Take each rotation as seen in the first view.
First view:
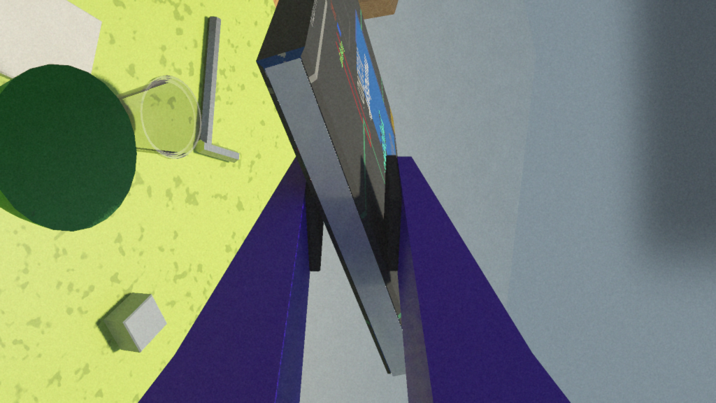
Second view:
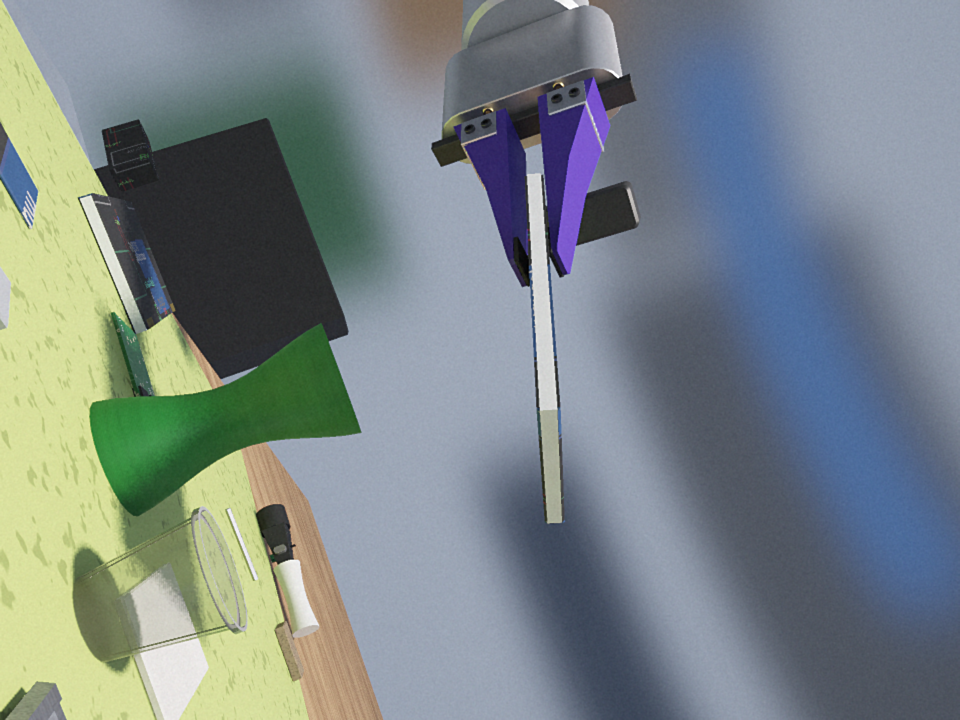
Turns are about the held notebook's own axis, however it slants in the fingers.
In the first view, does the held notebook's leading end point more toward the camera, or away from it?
Away
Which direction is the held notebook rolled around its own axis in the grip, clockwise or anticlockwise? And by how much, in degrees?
Anticlockwise, 17°
